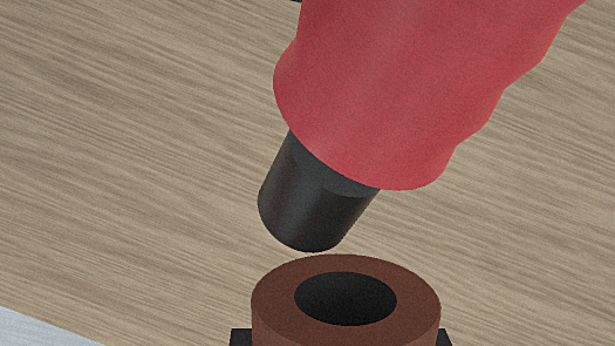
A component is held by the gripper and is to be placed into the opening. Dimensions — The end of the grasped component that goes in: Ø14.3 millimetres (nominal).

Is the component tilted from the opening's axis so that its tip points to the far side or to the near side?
far side
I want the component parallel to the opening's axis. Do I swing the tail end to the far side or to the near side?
far side
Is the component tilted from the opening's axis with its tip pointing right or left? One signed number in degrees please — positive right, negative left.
-22
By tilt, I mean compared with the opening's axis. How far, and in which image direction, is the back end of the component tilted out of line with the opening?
22° to the right
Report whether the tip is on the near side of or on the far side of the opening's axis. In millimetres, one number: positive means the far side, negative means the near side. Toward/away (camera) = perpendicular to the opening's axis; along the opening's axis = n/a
2
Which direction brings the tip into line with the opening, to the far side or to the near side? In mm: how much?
near side, 2 mm
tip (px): (301, 214)
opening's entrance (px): (345, 296)
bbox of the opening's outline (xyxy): [294, 271, 396, 326]
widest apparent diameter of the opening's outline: 103 px
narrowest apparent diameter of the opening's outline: 54 px
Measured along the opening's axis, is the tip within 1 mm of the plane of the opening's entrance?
no
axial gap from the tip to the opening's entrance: 13 mm
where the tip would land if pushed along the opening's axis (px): (299, 288)
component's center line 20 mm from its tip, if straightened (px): (304, 69)
